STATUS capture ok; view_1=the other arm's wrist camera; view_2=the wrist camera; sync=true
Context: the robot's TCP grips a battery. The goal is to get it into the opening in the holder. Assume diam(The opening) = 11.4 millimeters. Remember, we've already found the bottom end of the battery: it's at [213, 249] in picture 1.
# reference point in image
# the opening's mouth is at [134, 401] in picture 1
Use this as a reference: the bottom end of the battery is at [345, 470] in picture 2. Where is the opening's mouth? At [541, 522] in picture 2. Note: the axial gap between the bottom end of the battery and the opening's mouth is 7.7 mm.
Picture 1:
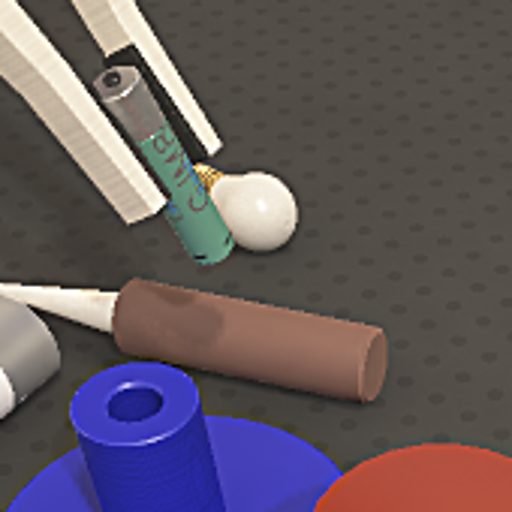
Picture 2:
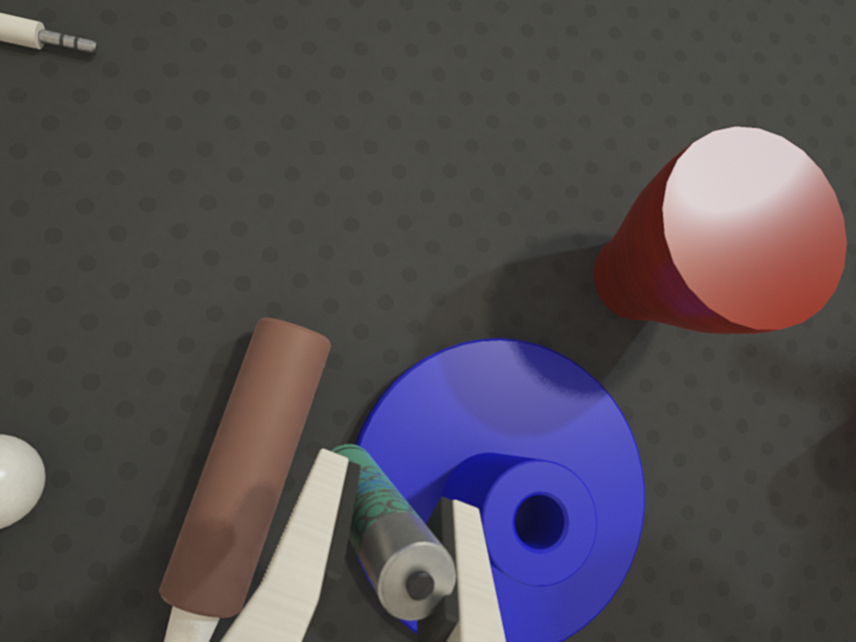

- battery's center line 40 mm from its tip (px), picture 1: [123, 99]
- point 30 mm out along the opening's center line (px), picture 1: [99, 280]
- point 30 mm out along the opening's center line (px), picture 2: [608, 548]
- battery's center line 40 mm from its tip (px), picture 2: [409, 568]
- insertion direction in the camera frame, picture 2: [-0.21, 0.15, 0.97]
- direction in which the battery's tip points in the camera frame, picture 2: [-0.33, -0.11, 0.94]
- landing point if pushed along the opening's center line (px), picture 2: [342, 467]
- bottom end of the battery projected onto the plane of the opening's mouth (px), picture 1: [219, 278]

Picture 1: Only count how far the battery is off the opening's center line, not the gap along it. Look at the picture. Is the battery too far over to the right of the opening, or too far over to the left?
right

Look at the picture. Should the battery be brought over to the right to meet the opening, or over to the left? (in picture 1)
left

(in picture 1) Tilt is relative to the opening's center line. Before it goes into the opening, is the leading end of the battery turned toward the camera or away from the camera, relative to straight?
away

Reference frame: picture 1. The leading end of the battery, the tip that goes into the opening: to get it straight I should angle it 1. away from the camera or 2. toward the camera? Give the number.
2

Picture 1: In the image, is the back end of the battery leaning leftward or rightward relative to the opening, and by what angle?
Leftward, 17°

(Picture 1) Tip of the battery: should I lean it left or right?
Left.

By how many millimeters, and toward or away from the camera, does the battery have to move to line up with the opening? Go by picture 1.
37.2 mm toward the camera.
